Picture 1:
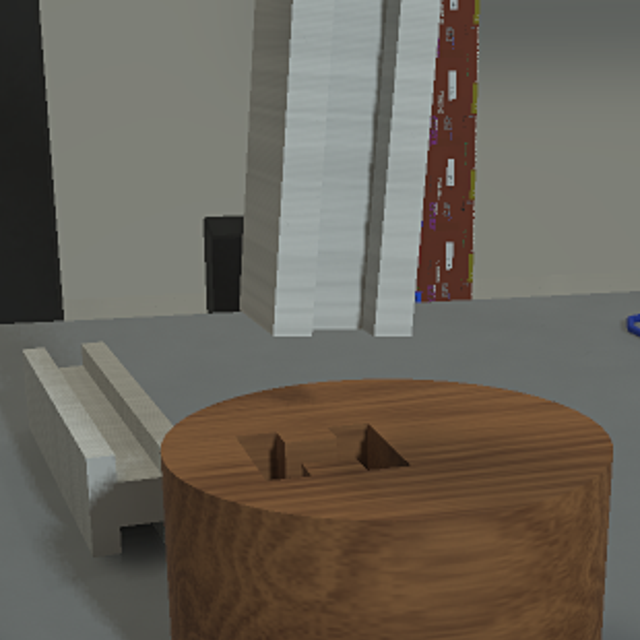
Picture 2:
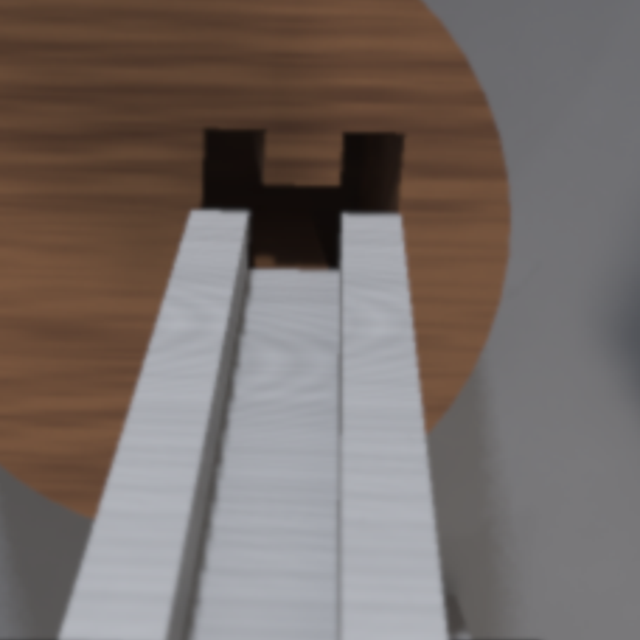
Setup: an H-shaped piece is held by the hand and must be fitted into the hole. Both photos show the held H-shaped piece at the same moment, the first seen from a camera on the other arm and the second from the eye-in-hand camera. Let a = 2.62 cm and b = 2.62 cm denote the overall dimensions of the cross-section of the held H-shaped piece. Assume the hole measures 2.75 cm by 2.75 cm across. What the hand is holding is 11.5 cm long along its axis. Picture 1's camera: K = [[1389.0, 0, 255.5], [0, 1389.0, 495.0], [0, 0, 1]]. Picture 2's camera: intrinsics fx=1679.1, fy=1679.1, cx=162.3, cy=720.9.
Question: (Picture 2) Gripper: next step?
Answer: Tilt the H-shaped piece's rear end 5° to the right, pivoting on its tip. Move the H-shaped piece 2.3 mm to the right and 5.0 mm toward the top of the picture. Then slide it straight in.
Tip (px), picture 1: [322, 322]
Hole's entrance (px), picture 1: [319, 450]
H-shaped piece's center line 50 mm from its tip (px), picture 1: [341, 46]
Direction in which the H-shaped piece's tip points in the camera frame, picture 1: [-0.05, 0.95, 0.30]
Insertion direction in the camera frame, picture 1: [0.03, 0.94, 0.35]
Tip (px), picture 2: [291, 315]
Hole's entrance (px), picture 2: [298, 232]
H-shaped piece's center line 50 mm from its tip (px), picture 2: [278, 462]
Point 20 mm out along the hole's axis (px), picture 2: [309, 269]
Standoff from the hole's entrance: 23.7 mm
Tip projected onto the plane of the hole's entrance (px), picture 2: [280, 268]
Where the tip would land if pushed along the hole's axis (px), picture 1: [324, 441]
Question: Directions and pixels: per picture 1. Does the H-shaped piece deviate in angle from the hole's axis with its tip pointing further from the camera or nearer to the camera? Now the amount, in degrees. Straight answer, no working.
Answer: Nearer, 3°
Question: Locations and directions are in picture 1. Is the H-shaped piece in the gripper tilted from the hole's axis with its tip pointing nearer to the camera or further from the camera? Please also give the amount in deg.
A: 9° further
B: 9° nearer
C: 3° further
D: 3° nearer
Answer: D
